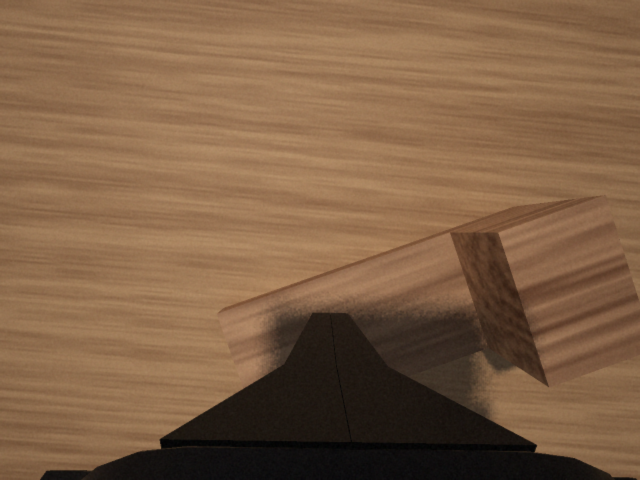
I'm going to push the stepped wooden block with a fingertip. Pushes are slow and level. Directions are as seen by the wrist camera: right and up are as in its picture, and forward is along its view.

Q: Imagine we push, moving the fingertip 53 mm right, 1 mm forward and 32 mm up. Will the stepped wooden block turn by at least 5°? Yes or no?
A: Yes
